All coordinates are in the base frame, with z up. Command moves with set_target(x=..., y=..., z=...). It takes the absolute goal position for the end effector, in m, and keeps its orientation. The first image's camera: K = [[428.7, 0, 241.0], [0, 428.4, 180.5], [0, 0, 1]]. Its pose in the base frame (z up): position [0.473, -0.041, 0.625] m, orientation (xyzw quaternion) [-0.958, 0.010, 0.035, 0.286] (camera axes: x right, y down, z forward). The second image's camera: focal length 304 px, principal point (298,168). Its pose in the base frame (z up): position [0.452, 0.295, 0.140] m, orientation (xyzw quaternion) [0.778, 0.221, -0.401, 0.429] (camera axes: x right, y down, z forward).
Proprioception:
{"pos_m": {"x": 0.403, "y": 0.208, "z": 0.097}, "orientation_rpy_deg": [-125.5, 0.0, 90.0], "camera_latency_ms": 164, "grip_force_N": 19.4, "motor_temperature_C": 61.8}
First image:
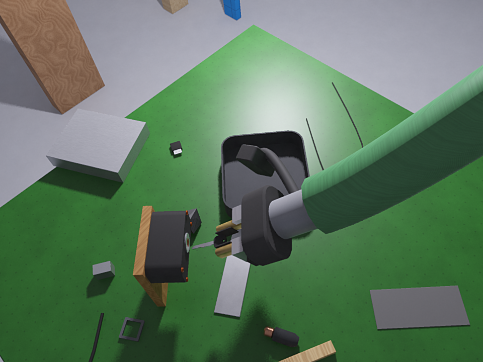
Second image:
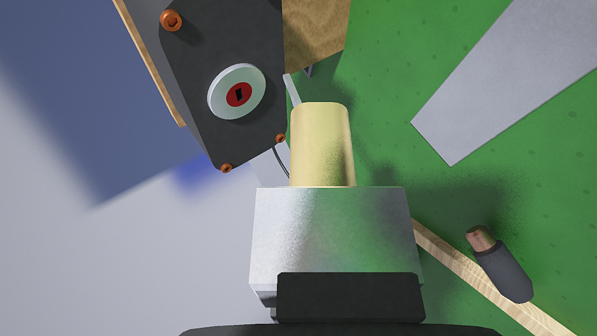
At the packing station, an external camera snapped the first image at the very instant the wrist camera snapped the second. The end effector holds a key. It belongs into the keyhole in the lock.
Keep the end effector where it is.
set_target(x=0.403, y=0.208, z=0.097)
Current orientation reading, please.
[-125.5, 0.0, 90.0]
